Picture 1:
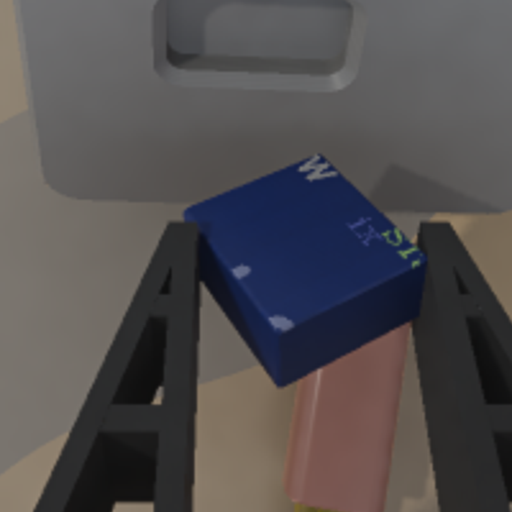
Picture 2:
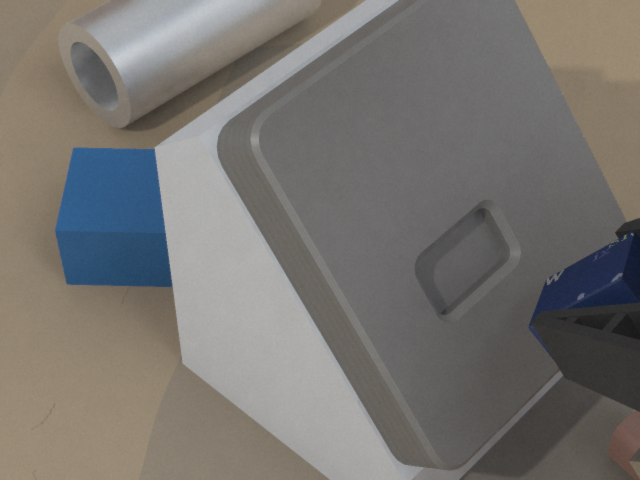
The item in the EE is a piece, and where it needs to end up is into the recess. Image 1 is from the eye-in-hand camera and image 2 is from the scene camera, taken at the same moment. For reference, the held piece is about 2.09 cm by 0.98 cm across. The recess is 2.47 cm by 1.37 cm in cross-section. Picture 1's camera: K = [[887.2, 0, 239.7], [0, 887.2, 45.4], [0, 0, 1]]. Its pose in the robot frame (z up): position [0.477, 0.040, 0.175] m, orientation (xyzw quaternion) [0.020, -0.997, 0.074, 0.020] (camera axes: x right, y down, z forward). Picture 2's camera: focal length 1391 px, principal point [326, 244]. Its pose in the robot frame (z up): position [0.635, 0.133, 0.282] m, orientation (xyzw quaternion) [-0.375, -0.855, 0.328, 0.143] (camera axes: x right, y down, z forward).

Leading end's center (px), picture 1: [254, 207]
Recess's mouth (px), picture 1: [258, 43]
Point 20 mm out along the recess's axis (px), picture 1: [260, 154]
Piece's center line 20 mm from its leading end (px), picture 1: [342, 307]
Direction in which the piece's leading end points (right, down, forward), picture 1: [-0.49, -0.45, 0.75]
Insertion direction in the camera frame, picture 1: [0.00, -0.65, 0.76]
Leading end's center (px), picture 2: [550, 319]
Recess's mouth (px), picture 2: [469, 260]
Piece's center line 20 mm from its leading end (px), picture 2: [630, 277]
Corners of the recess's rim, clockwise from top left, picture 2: [416, 266], [490, 202], [518, 255], [447, 319]
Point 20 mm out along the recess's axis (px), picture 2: [532, 255]
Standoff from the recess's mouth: 15 mm
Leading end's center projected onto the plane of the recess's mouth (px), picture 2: [504, 320]
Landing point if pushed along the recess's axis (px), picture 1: [253, 127]
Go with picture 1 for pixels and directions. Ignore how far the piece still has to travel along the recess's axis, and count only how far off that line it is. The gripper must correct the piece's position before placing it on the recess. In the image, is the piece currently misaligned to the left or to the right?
To the left
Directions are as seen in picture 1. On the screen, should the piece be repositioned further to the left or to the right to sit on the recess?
It should be repositioned further to the right.
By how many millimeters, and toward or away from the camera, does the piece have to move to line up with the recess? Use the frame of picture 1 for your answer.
16 mm toward the camera.
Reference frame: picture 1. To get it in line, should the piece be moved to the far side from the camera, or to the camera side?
To the camera side, 16 mm.
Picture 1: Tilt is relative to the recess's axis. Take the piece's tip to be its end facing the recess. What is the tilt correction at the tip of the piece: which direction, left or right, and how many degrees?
Right, 30°
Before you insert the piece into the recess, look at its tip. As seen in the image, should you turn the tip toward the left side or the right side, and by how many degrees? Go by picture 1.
The right side, 30 degrees
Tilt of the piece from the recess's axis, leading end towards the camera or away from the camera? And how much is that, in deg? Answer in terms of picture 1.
Away, 9°
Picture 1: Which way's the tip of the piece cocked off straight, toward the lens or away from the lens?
Away
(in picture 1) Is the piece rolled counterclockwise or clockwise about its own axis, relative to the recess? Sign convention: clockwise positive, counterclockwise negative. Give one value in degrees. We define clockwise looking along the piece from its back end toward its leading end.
-3
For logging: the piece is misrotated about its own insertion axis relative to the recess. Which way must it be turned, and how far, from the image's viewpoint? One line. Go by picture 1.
clockwise 3 degrees
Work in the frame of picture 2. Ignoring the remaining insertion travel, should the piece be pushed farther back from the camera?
No.
